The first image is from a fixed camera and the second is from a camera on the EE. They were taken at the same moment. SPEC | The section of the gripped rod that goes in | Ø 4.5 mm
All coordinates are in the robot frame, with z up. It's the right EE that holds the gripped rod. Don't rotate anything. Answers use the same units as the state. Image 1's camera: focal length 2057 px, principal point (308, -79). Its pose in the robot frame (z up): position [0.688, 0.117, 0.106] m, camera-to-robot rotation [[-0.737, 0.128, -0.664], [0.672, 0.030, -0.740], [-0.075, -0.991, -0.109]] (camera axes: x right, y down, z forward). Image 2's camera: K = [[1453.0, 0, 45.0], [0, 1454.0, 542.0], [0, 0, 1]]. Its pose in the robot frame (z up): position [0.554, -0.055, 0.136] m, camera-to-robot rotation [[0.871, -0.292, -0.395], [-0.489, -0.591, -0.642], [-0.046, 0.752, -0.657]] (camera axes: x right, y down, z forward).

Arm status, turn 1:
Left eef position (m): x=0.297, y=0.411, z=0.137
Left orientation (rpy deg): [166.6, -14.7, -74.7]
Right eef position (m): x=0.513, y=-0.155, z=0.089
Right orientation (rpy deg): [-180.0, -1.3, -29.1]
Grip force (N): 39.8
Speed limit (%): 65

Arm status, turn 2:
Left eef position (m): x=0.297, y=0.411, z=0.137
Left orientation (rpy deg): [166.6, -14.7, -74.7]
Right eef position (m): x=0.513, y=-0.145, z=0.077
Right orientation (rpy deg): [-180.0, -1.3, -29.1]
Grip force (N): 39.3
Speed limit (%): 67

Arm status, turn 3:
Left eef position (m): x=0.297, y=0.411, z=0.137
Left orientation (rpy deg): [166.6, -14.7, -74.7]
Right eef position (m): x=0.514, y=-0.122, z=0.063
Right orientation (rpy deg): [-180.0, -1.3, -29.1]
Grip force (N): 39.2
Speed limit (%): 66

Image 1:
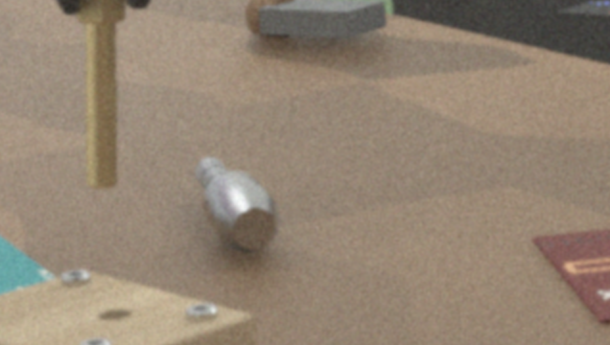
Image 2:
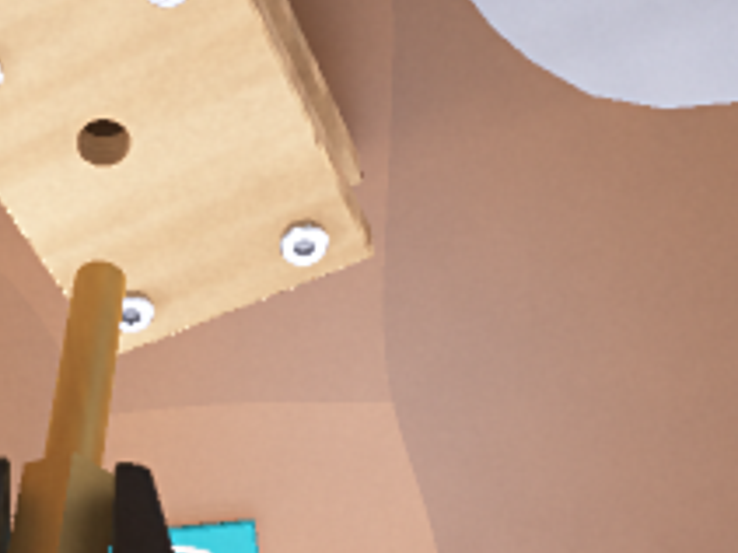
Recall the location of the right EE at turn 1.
x=0.513, y=-0.155, z=0.089
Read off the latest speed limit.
66%
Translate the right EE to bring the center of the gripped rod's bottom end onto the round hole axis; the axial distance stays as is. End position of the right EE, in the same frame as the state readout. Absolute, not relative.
x=0.514, y=-0.121, z=0.063
